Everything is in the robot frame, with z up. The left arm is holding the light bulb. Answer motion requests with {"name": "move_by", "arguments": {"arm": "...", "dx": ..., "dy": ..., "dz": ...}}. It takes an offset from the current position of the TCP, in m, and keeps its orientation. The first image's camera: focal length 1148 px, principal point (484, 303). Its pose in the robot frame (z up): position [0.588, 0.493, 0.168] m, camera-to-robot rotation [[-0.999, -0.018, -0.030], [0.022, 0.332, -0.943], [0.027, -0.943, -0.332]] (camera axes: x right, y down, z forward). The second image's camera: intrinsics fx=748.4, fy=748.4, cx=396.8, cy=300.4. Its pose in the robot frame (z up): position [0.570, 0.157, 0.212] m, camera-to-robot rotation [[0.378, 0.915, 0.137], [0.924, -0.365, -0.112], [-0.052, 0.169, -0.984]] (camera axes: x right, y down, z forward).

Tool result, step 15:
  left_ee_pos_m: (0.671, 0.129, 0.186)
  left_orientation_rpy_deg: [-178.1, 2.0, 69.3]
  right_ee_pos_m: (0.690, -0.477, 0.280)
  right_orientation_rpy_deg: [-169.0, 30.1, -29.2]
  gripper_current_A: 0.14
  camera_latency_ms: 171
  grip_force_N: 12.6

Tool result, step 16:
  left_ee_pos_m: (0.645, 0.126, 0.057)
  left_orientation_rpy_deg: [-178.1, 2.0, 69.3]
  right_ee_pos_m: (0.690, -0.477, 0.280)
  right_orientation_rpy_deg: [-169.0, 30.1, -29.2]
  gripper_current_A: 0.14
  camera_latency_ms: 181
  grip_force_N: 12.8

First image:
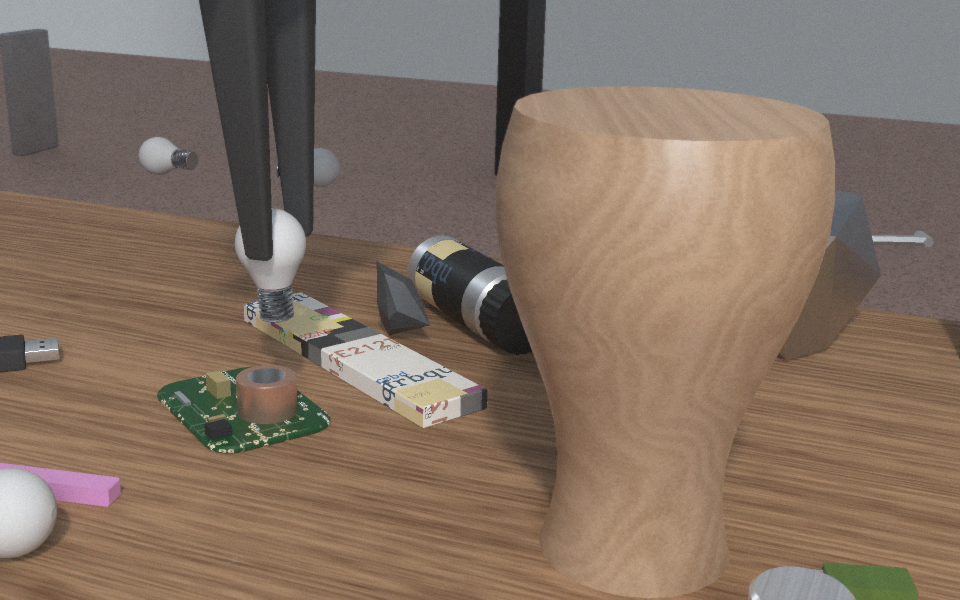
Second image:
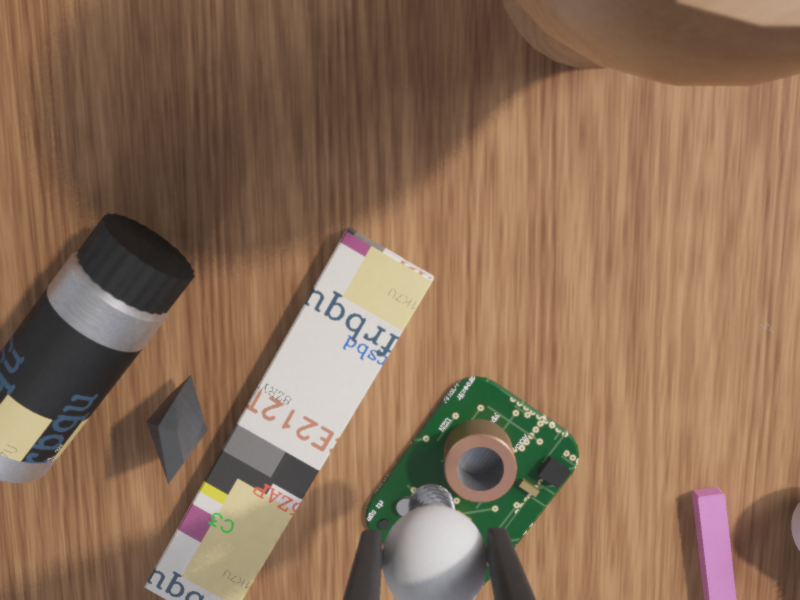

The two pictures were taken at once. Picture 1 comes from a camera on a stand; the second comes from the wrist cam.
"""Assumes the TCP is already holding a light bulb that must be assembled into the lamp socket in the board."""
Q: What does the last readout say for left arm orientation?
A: [-178.1, 2.0, 69.3]

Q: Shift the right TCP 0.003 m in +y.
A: {"name": "move_by", "arguments": {"arm": "right", "dx": 0.000, "dy": 0.003, "dz": 0.000}}

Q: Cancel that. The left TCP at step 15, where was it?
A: (0.671, 0.129, 0.186)

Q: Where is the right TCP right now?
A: (0.690, -0.477, 0.280)

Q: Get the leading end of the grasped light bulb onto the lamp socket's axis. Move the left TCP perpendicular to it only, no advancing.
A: {"name": "move_by", "arguments": {"arm": "left", "dx": 0.002, "dy": 0.014, "dz": 0.000}}
